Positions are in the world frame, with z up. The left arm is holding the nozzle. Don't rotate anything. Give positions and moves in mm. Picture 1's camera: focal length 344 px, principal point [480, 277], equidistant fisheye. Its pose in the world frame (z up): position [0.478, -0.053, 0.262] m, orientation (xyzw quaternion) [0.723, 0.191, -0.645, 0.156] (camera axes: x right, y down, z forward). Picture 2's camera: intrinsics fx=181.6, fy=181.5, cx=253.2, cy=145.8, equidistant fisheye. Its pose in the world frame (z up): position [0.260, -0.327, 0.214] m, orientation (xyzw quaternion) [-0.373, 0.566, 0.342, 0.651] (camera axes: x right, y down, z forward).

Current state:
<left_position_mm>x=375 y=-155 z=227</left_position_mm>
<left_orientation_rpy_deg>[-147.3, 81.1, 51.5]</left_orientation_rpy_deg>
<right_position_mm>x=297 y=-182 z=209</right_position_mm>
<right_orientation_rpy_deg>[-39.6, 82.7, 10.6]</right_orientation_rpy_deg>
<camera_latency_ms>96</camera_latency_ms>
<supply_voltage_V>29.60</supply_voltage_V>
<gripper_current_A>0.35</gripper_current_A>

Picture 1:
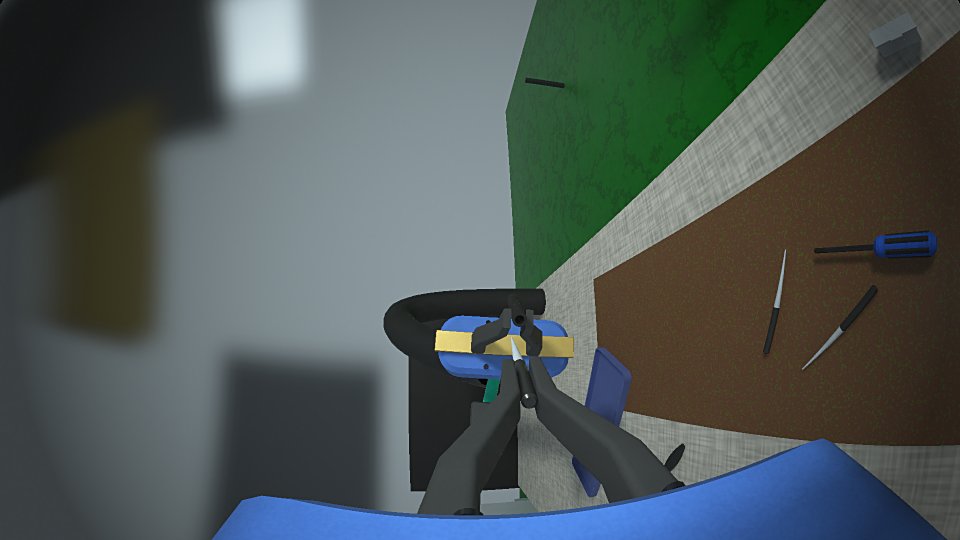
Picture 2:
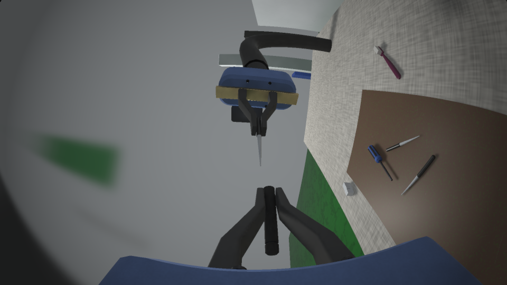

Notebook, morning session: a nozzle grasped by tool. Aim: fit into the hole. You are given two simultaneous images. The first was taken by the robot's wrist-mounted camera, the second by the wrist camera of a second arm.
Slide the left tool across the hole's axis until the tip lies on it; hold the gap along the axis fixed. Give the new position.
x=374 y=-150 z=220
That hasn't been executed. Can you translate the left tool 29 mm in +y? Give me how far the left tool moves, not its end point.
x=0 y=29 z=0
